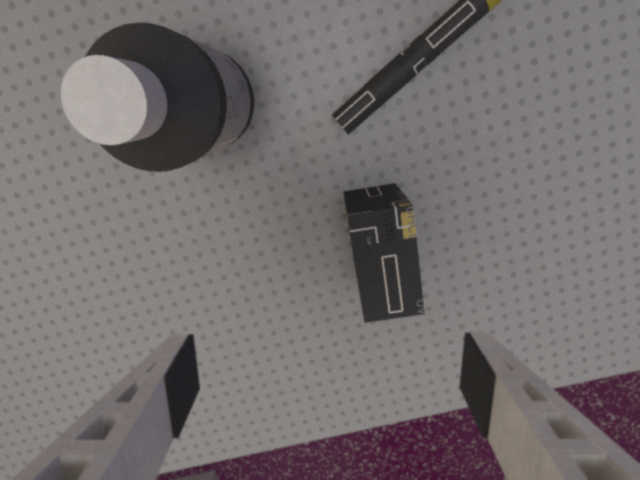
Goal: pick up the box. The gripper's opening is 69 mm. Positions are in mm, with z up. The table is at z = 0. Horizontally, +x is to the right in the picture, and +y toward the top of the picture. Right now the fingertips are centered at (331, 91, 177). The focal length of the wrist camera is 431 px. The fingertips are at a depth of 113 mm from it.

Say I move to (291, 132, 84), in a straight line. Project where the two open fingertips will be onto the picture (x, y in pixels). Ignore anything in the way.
(158, 159) and (315, 157)

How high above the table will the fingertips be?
84 mm

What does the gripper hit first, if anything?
The bottle

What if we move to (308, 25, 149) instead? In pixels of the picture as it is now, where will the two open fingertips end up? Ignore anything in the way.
(175, 471) and (360, 470)

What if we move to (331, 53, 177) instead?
(211, 476) and (450, 476)
